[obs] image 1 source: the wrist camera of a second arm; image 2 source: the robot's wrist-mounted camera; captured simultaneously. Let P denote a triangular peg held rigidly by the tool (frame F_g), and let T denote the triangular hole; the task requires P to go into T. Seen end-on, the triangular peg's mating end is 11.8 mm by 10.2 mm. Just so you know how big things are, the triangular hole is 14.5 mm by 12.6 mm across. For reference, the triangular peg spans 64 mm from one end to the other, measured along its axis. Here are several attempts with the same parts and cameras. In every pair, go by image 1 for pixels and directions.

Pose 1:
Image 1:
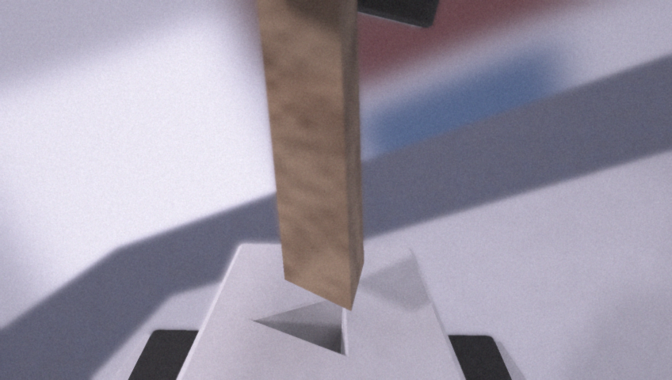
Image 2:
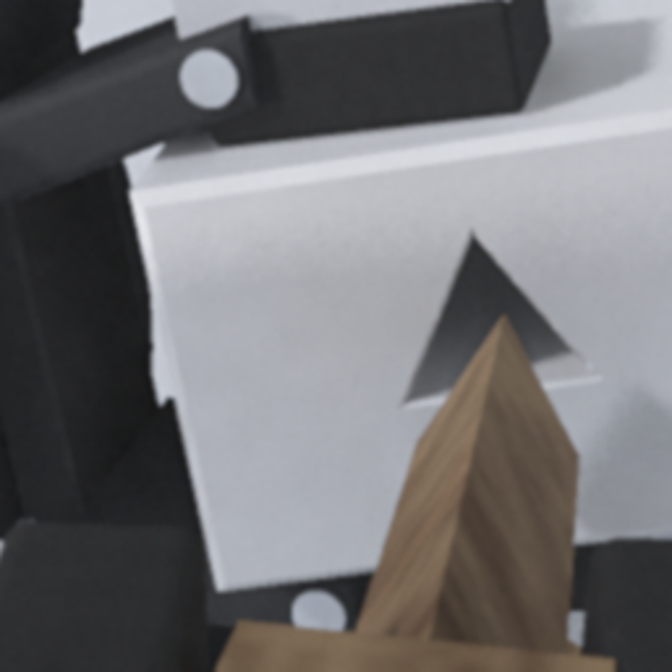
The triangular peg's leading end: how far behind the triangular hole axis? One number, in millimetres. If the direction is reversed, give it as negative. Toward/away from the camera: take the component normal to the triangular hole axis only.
+0.2
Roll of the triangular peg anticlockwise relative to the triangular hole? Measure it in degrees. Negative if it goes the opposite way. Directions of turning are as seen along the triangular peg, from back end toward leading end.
-12
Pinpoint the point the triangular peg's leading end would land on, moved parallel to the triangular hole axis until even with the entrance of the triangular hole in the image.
[332, 319]
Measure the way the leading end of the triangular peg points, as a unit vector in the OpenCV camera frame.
[0.05, 0.93, 0.37]

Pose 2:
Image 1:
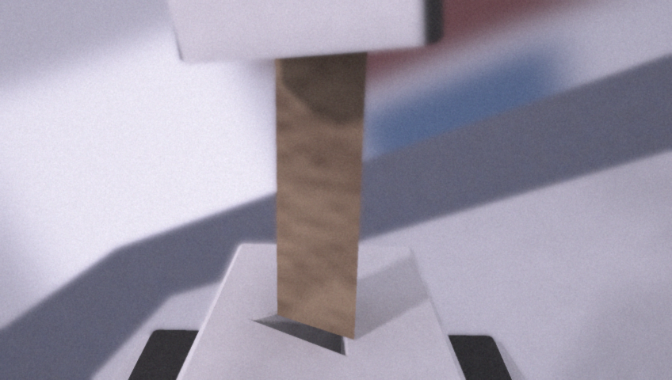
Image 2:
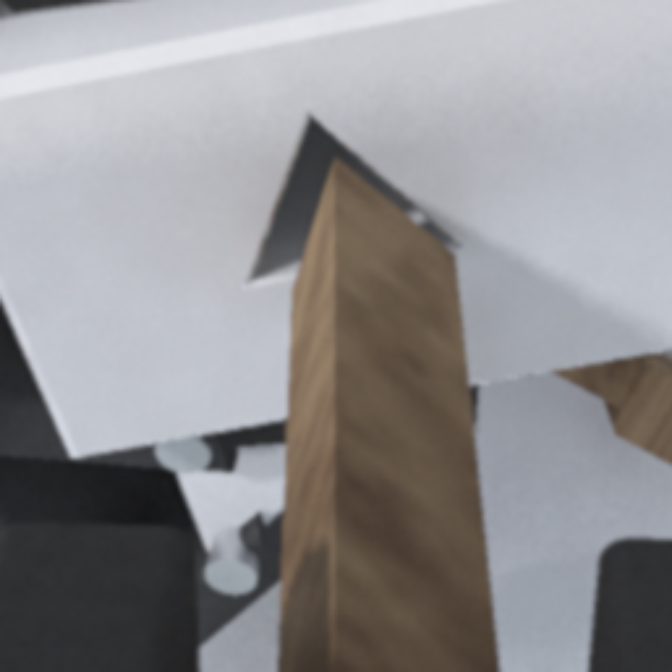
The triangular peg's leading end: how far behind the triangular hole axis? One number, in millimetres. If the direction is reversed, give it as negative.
+1.1
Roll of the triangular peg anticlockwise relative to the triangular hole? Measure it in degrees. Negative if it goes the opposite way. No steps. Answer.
+2
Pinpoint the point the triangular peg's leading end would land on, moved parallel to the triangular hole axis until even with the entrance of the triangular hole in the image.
[326, 315]
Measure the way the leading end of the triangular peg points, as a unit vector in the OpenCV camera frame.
[-0.03, 0.96, 0.29]

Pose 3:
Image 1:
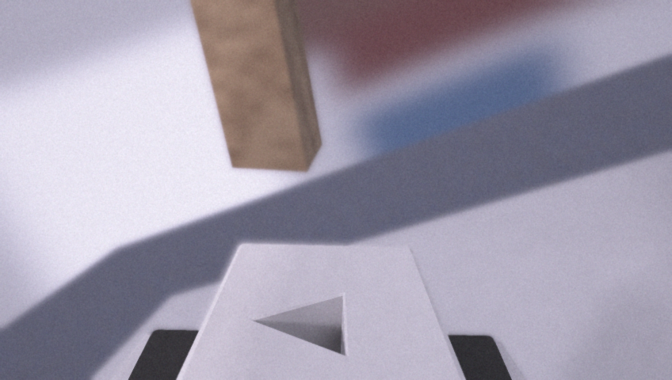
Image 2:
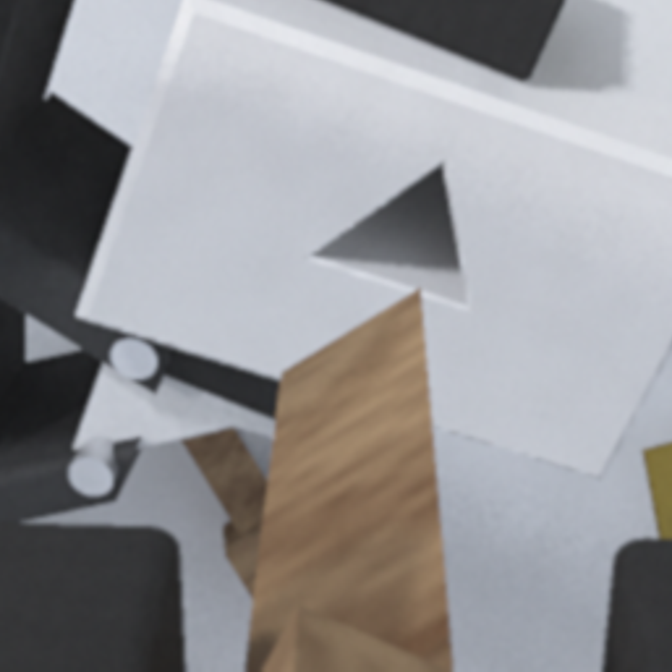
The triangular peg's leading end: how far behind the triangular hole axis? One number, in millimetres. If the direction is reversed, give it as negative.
-3.0
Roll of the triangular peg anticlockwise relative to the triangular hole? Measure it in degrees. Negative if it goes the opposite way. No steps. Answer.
-7
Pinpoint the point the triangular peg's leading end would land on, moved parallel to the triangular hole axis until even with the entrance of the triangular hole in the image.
[287, 333]
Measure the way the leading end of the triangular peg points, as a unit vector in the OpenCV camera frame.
[0.17, 0.93, 0.32]

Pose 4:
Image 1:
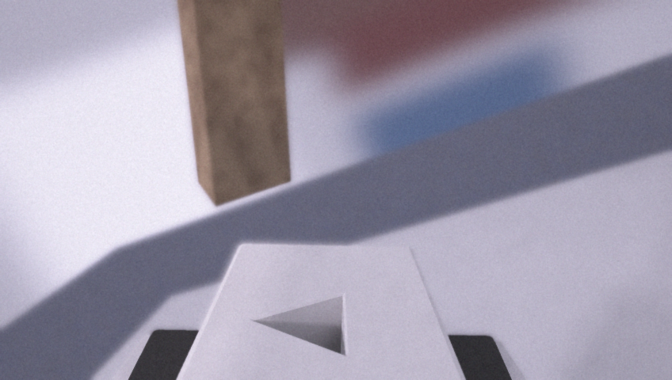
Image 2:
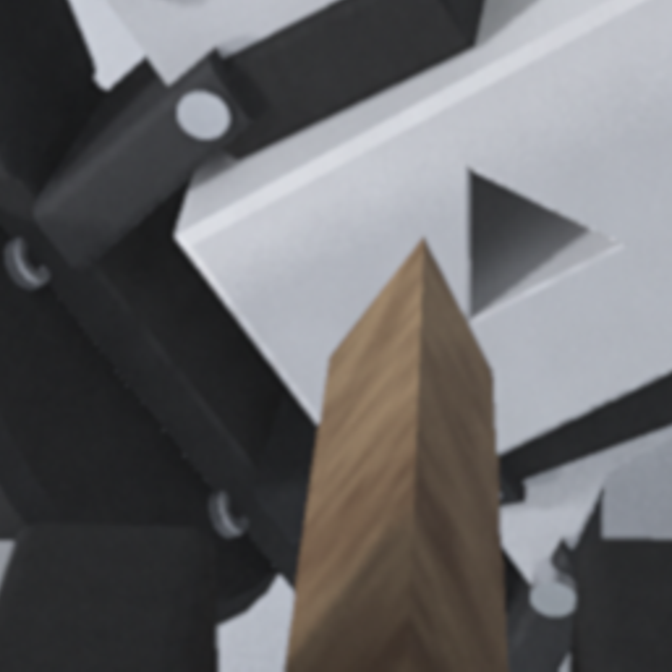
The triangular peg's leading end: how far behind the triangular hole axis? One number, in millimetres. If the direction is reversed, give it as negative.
-3.5
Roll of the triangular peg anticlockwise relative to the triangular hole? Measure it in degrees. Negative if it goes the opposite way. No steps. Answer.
-36
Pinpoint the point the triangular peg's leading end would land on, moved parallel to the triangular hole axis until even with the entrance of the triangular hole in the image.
[241, 338]
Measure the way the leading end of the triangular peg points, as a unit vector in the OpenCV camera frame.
[0.03, 0.96, 0.27]

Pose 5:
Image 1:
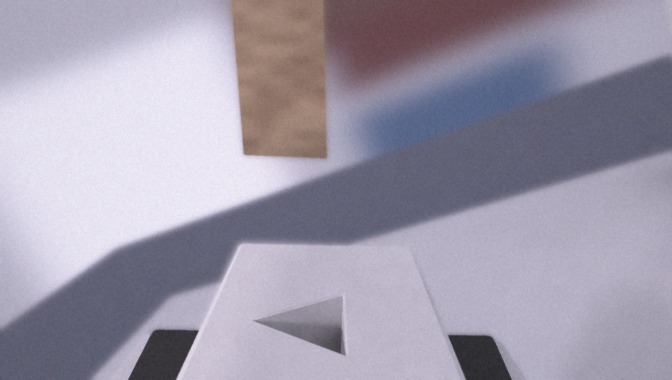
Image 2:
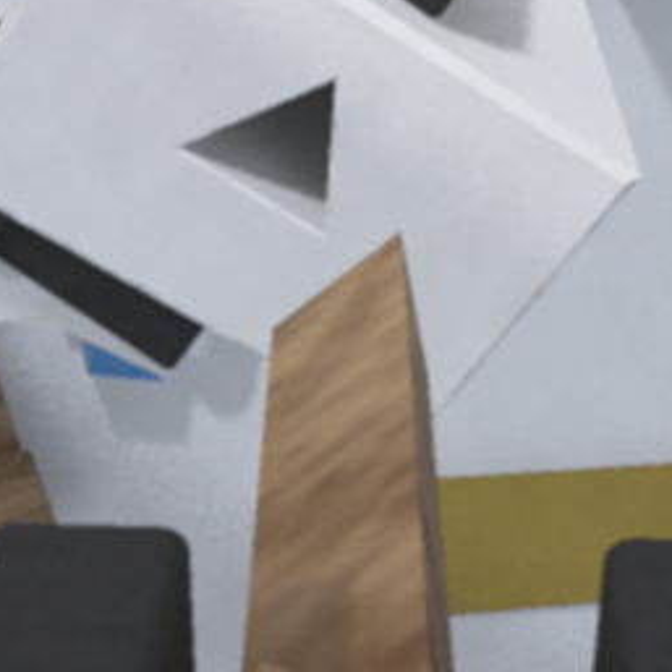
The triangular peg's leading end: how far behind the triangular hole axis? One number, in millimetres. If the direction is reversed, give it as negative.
+7.1
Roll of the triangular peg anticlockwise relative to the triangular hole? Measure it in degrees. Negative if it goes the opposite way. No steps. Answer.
+15
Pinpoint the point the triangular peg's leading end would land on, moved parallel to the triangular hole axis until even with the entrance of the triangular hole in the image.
[293, 293]
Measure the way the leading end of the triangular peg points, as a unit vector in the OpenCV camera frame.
[0.02, 0.96, 0.29]
